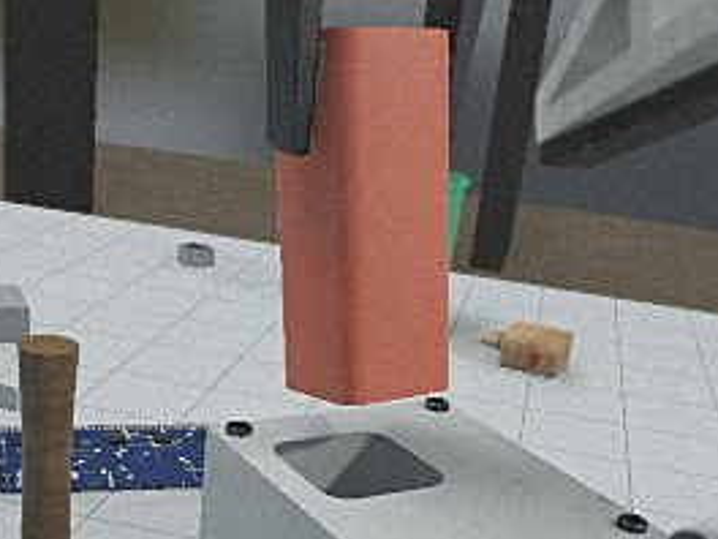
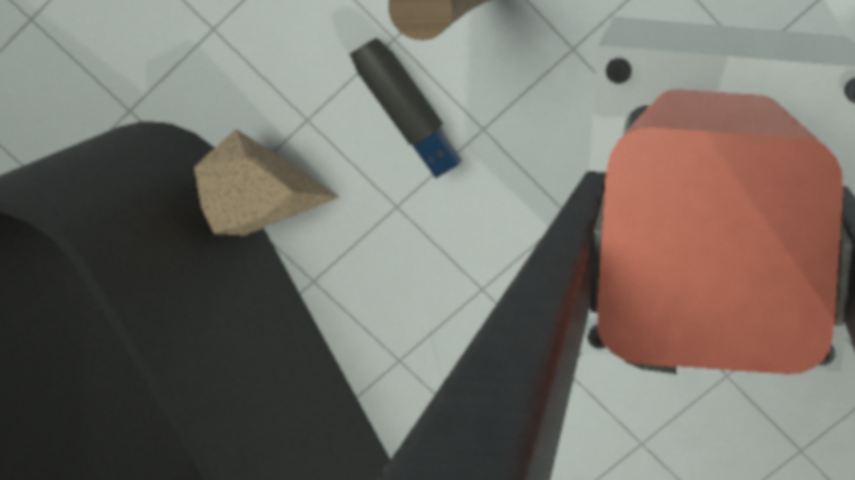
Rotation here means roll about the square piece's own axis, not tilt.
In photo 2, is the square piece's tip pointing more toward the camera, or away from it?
away
